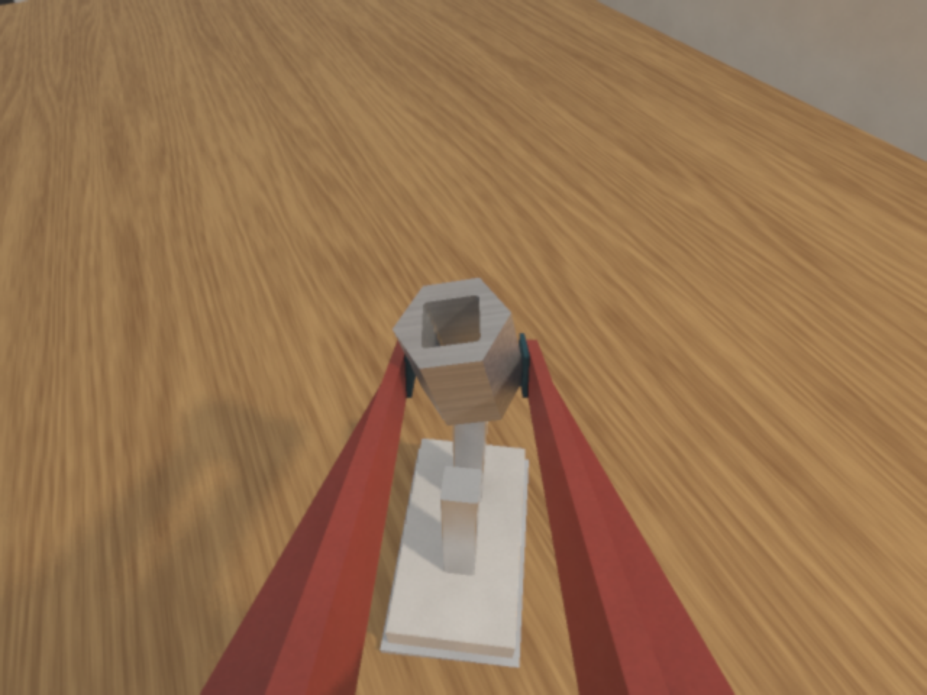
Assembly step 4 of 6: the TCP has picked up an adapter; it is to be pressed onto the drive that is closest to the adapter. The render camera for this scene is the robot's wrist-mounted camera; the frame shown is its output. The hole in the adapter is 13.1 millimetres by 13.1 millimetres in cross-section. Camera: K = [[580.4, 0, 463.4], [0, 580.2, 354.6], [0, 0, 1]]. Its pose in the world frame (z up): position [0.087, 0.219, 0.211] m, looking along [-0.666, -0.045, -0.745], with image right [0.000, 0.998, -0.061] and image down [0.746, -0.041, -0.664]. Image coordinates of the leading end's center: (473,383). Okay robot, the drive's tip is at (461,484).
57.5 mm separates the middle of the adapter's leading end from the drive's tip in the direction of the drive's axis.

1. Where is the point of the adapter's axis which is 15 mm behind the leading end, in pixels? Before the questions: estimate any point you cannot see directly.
(461,349)

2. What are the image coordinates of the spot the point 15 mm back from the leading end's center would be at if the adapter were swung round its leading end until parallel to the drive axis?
(474,343)

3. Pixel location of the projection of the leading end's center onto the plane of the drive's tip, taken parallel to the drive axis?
(469,491)

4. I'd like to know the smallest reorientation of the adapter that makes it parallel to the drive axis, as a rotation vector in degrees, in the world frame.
[-12, -6, 1]

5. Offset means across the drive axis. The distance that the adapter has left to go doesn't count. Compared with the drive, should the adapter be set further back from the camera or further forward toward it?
Further back

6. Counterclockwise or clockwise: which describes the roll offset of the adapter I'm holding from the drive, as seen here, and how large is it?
Counterclockwise, 6°.

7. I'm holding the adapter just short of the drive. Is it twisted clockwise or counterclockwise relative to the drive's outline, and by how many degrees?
Counterclockwise, 6 degrees.

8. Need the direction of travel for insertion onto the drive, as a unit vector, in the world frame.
[-0.01, -0.07, -1.00]

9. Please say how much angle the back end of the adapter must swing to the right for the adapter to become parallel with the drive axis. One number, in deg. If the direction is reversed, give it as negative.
12

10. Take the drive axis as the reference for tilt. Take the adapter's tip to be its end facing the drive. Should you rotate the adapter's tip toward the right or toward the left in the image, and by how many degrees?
Toward the left, 12°

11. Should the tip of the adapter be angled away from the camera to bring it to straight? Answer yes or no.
no

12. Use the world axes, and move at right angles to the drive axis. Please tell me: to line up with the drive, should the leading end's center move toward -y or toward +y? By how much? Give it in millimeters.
3 mm -y

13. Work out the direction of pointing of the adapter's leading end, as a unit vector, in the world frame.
[-0.11, 0.14, -0.98]

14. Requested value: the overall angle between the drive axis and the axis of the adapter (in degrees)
14
